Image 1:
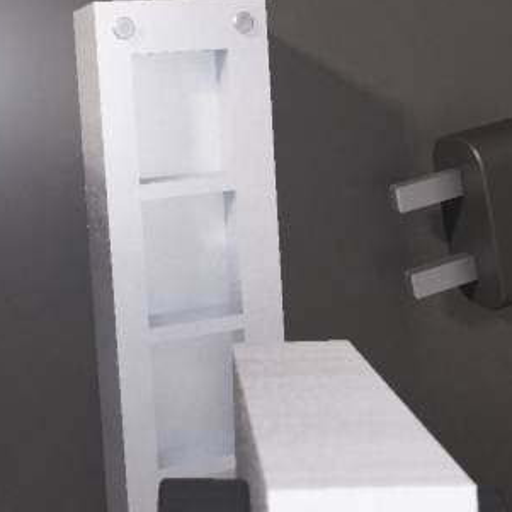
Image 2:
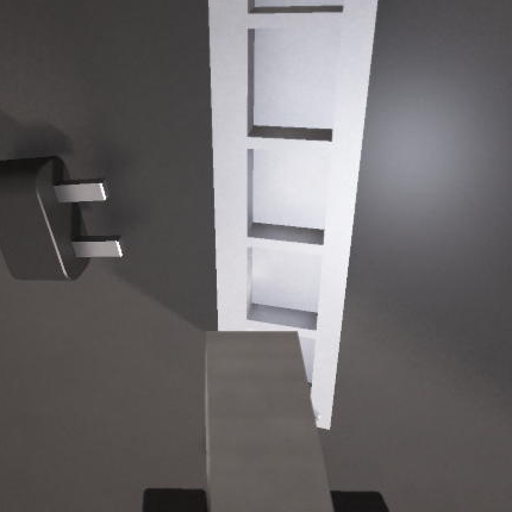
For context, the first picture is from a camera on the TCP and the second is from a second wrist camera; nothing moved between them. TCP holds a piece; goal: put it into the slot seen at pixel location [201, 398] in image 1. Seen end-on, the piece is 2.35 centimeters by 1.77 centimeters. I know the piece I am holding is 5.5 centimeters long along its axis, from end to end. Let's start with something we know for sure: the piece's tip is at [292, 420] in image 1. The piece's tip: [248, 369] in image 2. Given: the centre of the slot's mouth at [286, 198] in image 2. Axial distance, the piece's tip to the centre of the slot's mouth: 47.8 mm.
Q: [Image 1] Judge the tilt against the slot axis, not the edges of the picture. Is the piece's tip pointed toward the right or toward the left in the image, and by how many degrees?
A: Toward the right, 16°
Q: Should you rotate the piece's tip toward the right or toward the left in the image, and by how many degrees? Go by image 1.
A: Toward the left, 16°
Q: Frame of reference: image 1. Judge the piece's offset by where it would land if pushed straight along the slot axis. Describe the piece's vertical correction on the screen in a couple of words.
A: Move it down
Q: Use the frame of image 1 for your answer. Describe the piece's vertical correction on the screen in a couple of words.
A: Move it down
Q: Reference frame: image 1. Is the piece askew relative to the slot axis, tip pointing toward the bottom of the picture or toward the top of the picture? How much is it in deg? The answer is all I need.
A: 6° down
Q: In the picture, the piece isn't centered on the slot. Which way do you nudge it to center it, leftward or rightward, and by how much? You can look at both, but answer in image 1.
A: Rightward, 0.8 mm
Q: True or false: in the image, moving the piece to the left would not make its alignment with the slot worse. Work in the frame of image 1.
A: False
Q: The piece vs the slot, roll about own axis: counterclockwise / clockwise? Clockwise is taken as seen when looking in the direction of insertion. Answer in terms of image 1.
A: clockwise
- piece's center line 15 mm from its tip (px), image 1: [307, 457]
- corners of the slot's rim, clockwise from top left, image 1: [149, 343], [244, 328], [251, 450], [158, 469]
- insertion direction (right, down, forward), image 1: [-0.28, -0.03, 0.96]
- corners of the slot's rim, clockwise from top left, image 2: [247, 148], [331, 153], [323, 245], [246, 237]
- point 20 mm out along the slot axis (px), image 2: [273, 237]
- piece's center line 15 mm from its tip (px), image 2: [254, 434]
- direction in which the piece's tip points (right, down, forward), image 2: [0.04, -0.61, 0.79]
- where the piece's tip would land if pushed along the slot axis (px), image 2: [283, 247]
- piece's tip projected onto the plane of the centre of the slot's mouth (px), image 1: [198, 326]
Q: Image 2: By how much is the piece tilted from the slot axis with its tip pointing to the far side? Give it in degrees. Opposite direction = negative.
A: -4
